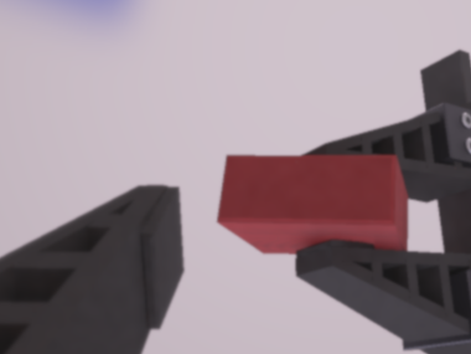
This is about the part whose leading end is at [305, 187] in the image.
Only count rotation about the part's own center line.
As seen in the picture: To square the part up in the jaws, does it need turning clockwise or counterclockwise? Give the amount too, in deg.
7° counterclockwise
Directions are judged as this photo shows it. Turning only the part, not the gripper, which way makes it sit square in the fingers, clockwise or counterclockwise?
counterclockwise
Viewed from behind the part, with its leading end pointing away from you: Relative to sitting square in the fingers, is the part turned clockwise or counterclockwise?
counterclockwise
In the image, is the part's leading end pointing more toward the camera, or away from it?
toward
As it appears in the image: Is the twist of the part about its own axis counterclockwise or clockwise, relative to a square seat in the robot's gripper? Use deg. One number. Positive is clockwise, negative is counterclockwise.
7
